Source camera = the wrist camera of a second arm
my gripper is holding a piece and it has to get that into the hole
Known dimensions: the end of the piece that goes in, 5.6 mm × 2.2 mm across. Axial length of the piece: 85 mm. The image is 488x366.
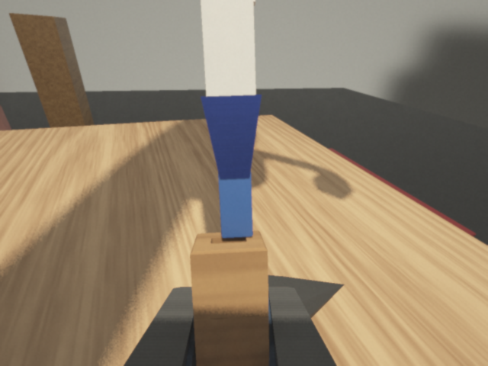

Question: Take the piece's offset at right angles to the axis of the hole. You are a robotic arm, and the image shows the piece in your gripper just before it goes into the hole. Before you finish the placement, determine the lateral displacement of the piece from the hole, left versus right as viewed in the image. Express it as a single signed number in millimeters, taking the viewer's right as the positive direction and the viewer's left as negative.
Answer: +2 mm

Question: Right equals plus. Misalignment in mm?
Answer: 2 mm

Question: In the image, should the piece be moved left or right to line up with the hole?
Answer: Left

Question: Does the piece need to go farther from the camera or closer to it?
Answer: Closer to the camera, by 1 mm.

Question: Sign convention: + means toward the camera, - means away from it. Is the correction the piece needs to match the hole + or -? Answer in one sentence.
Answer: The correction is +.
